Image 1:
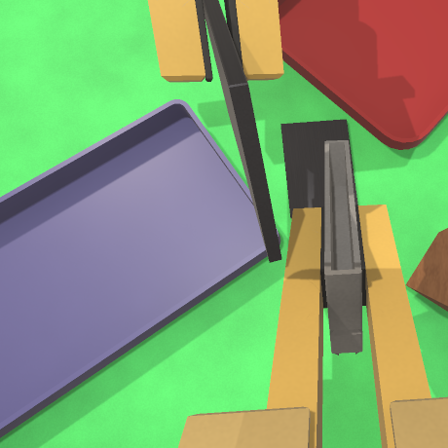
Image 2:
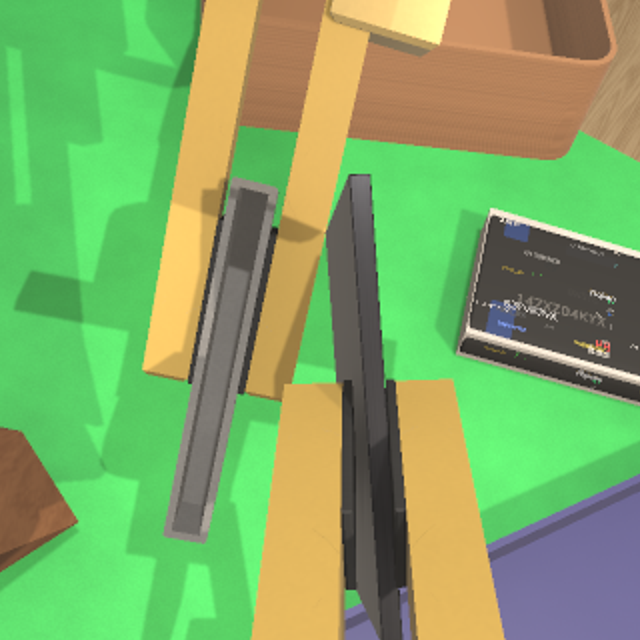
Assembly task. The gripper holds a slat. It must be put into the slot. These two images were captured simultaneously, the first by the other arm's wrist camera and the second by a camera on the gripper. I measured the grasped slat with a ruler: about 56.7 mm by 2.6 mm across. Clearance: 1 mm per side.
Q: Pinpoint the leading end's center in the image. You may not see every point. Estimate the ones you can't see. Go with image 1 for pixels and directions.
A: [250, 174]
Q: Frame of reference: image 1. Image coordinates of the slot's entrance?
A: [339, 192]
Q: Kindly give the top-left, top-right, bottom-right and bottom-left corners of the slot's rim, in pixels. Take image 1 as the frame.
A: [328, 142], [344, 142], [354, 269], [331, 270]
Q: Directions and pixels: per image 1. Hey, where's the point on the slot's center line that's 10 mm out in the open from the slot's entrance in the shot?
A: [337, 156]
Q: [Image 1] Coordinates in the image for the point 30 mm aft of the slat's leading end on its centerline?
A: [223, 54]
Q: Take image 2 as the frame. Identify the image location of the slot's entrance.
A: [218, 369]
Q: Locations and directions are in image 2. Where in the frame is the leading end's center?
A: [345, 406]
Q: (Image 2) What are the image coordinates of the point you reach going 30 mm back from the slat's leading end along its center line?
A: [367, 410]
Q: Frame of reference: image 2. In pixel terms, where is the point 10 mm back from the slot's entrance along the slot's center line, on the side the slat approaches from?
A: [213, 380]
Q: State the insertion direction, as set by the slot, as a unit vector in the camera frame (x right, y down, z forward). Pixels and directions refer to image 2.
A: [-0.15, -0.25, 0.96]
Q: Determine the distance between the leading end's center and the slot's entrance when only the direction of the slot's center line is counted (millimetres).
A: 5.8 mm
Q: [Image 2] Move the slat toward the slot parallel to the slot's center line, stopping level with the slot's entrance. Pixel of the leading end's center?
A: [343, 399]
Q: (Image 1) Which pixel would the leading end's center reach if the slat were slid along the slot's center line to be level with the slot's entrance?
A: [254, 194]
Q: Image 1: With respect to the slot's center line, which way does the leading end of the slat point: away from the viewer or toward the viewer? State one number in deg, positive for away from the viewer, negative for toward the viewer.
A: 12
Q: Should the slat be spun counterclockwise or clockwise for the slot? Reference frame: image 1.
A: Clockwise
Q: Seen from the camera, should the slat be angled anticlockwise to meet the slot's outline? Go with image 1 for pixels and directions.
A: No
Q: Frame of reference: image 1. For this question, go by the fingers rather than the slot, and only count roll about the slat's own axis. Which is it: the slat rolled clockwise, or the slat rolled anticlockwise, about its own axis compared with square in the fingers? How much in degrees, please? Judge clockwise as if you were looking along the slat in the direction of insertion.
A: anticlockwise, 2°
